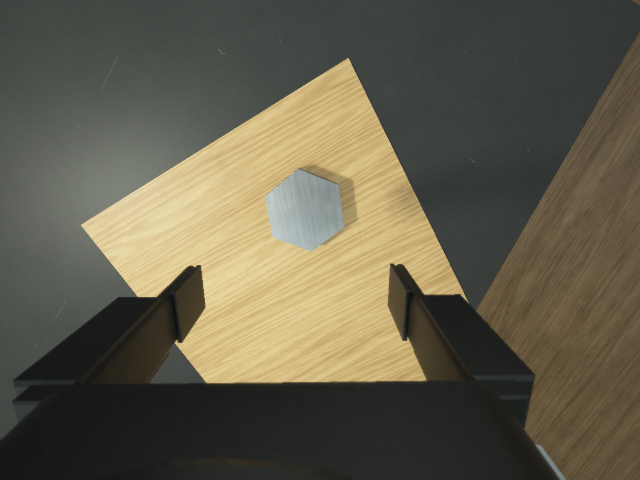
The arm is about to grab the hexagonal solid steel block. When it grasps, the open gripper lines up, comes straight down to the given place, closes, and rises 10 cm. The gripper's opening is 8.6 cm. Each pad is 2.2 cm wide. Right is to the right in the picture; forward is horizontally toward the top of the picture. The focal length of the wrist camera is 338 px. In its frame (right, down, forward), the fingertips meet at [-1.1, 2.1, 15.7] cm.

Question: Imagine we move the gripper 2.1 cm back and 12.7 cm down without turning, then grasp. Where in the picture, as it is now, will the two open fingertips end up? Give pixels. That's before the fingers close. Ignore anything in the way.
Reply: [254, 246] and [356, 246]

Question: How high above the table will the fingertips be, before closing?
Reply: 0.4 cm

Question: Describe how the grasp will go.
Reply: It slips out as the fingers close.

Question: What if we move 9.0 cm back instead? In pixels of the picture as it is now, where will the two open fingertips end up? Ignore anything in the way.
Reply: [219, 439] and [379, 437]

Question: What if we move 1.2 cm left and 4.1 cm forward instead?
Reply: [166, 197] and [366, 196]

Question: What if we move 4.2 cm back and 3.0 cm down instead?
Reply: [227, 331] and [374, 330]

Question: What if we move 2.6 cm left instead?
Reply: [147, 286] and [332, 285]

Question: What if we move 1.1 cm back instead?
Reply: [206, 307] and [387, 306]

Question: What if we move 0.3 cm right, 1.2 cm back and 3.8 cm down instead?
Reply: [232, 278] and [379, 277]

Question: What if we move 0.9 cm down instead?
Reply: [209, 279] and [385, 277]

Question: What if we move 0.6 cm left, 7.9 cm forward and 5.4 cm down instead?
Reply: [210, 113] and [365, 112]
